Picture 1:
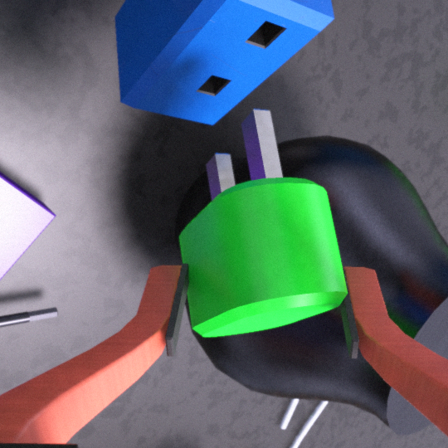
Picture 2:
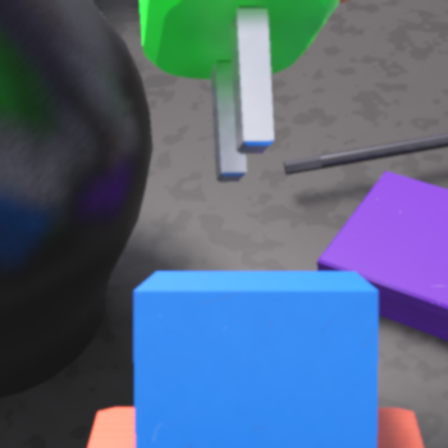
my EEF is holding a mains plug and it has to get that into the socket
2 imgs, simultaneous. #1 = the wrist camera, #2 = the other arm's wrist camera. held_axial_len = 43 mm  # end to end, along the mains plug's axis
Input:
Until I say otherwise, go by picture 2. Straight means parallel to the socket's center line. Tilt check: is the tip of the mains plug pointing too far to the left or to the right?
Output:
right

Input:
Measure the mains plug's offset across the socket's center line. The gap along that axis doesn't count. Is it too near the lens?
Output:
No

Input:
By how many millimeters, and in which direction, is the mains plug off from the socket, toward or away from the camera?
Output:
5.3 mm away from the camera

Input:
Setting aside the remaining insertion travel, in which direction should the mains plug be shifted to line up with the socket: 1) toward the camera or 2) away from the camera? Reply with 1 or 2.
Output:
1
